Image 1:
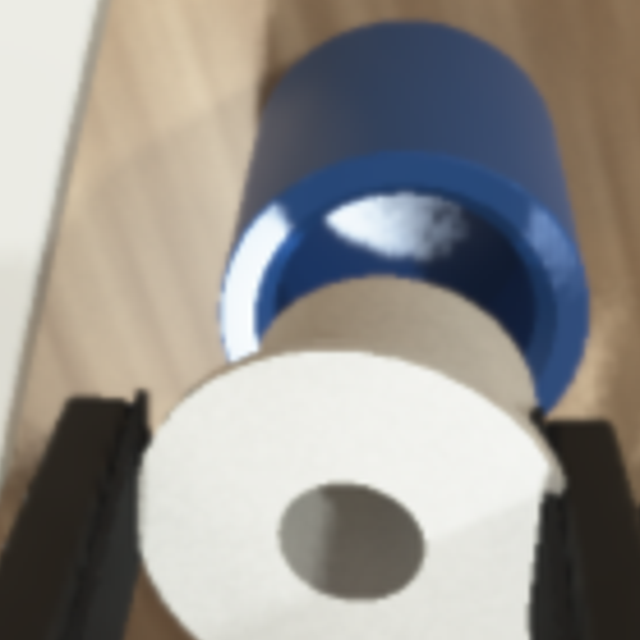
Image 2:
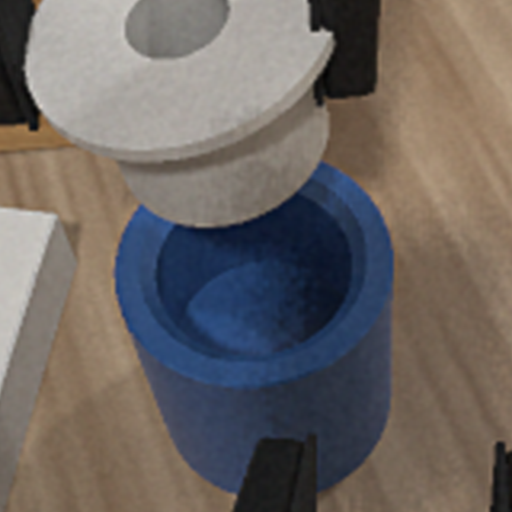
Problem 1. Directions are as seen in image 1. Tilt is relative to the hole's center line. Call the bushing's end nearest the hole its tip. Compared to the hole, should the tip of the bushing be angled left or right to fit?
Left.
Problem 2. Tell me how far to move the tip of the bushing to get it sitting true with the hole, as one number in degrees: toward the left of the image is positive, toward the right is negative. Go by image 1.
8°
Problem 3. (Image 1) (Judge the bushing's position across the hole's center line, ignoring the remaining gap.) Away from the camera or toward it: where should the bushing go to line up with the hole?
Away from it
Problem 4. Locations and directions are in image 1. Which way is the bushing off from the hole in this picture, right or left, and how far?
Left, 1.3 mm
